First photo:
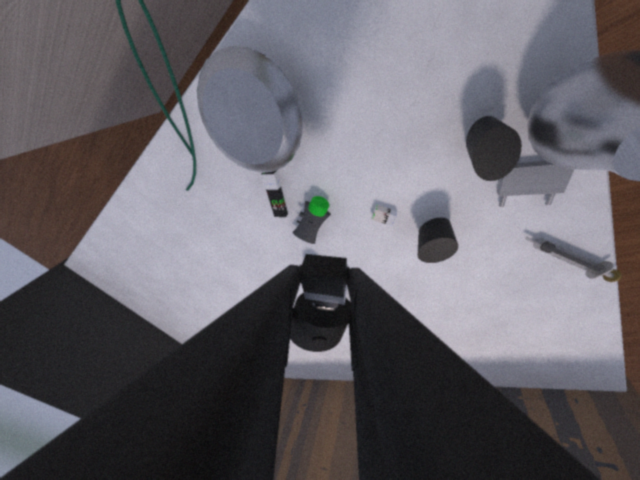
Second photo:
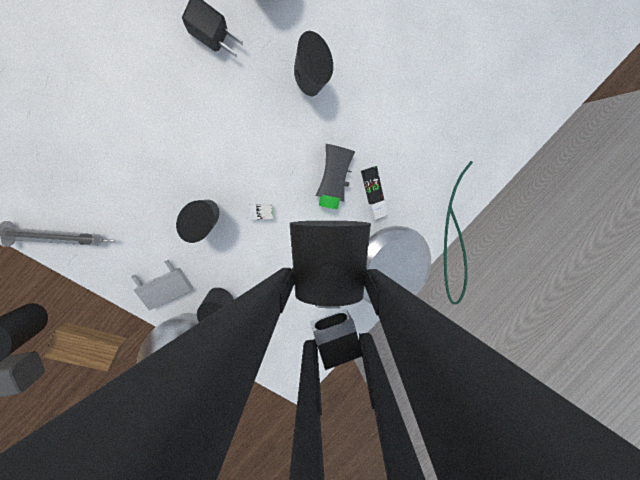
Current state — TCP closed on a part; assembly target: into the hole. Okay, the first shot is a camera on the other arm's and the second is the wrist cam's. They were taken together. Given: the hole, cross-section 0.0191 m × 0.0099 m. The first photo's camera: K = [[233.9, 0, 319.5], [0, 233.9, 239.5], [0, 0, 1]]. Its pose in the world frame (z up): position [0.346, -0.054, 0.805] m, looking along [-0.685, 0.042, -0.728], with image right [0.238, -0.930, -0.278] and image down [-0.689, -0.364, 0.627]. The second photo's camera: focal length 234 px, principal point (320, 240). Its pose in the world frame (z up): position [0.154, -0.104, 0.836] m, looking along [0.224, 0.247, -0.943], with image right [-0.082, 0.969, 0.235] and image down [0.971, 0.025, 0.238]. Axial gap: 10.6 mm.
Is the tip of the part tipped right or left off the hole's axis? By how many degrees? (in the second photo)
Left, 16 degrees
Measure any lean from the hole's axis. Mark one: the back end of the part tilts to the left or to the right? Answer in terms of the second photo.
right
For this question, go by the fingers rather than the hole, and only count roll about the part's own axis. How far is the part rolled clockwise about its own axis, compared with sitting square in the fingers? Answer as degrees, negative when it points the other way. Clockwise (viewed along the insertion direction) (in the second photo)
0
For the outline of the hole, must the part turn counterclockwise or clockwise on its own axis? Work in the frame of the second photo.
Counterclockwise
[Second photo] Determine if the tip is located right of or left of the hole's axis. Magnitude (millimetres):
Right, 1 mm
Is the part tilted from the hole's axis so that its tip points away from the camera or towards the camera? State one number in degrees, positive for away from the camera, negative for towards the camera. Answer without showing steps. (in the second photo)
-2
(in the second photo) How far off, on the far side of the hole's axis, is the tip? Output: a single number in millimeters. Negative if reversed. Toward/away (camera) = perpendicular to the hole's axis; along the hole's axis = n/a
-1
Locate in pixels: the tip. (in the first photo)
(325, 302)
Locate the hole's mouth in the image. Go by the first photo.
(327, 291)
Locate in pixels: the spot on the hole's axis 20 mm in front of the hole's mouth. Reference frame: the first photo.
(329, 308)
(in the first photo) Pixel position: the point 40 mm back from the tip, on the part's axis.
(316, 327)
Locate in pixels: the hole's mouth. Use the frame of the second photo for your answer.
(331, 321)
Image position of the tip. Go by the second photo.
(329, 305)
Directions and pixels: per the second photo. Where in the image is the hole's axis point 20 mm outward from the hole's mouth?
(321, 290)
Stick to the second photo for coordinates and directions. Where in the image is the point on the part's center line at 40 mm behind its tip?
(329, 235)
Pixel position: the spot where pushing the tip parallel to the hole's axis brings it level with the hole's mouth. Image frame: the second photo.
(333, 321)
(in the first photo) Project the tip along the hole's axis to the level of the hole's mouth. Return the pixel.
(324, 292)
